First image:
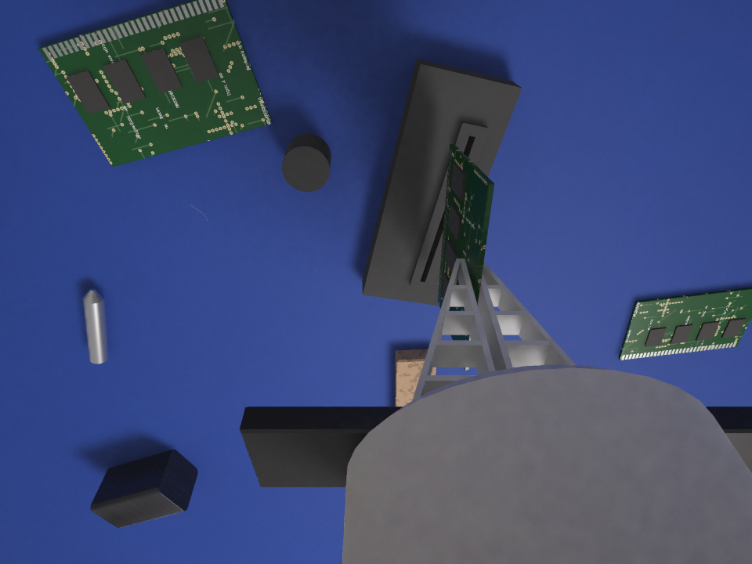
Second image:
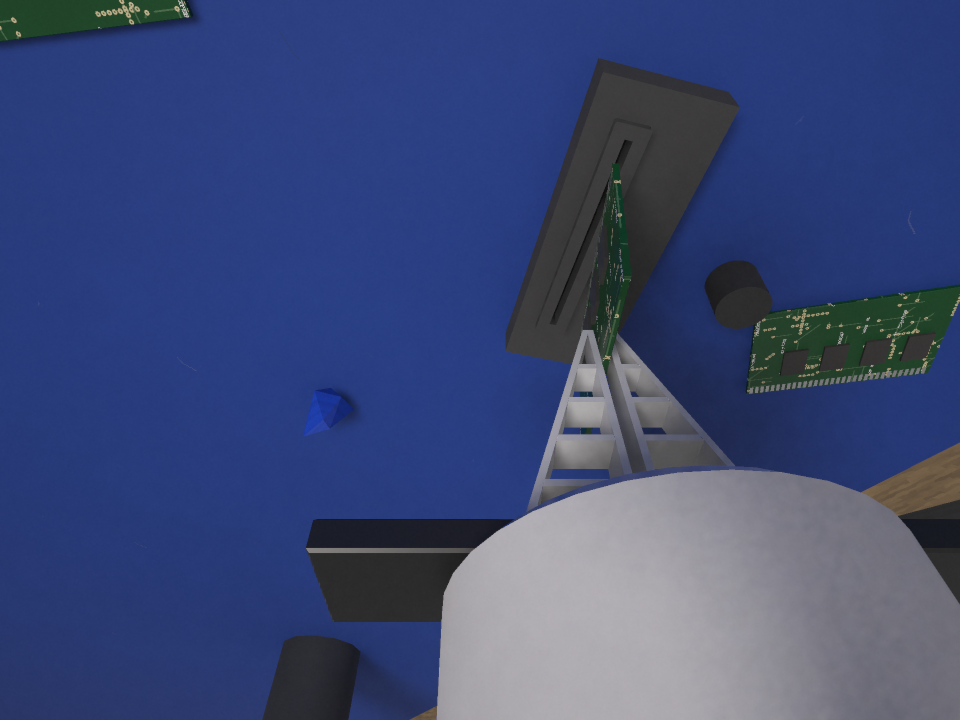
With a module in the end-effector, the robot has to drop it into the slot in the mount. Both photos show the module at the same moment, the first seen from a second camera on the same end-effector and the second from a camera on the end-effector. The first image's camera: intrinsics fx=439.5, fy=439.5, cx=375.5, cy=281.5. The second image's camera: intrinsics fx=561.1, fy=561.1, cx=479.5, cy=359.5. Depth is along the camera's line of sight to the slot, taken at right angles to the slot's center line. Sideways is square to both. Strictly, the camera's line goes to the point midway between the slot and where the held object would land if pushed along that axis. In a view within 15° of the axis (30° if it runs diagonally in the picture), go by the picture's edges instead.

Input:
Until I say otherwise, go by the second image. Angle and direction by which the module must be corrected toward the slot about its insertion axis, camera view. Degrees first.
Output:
12° clockwise

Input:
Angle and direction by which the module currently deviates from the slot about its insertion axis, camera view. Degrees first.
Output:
12° counterclockwise

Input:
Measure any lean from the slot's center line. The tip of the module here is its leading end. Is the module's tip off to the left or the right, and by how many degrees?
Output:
The right, 4°

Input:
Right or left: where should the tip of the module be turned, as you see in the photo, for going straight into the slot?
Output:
left

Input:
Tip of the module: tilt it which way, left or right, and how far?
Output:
4° to the left

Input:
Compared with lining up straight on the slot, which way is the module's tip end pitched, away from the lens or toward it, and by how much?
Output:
Toward the lens, 4°

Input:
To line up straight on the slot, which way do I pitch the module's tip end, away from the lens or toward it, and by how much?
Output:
Away from the lens, 4°

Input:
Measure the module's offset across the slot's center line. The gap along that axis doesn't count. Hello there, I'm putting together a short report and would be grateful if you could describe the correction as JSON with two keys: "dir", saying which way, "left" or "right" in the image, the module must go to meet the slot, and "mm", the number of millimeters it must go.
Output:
{"dir": "left", "mm": 1.9}
